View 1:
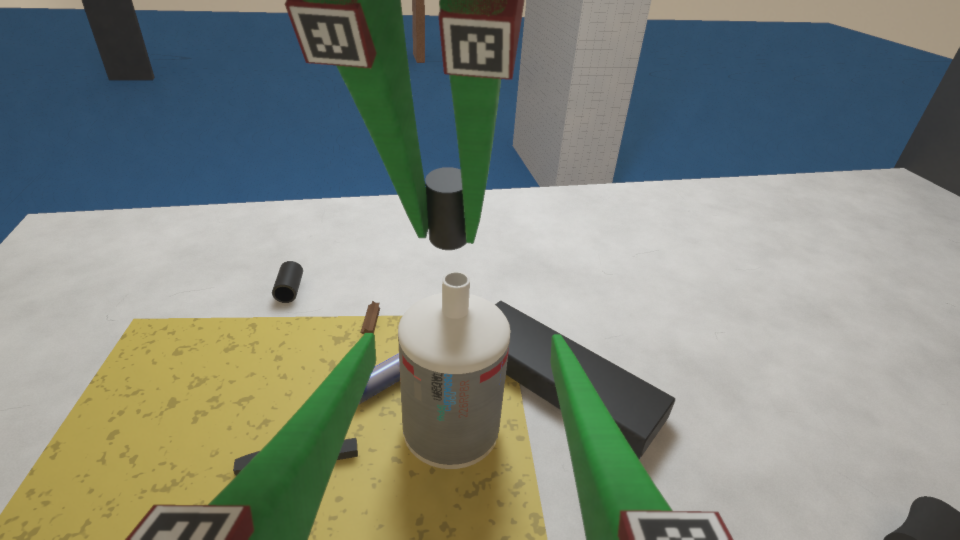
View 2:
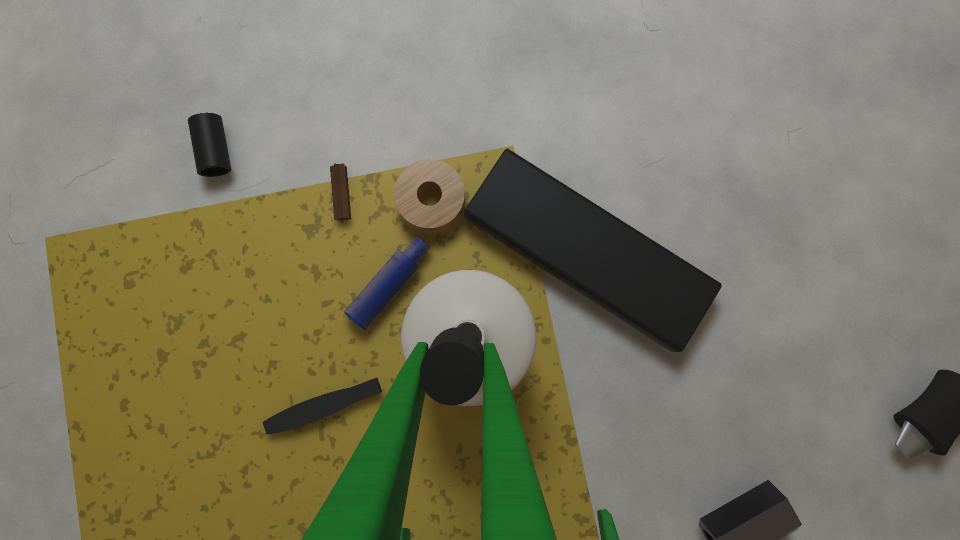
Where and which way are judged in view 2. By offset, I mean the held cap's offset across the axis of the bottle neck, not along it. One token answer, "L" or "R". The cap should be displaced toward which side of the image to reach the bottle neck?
R

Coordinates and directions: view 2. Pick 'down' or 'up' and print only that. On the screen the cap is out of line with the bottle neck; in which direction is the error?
down

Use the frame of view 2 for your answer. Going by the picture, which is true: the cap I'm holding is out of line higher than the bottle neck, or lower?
lower

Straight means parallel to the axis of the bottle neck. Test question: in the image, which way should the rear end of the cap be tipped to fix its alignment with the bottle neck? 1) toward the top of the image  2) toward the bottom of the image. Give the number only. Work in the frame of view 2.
1
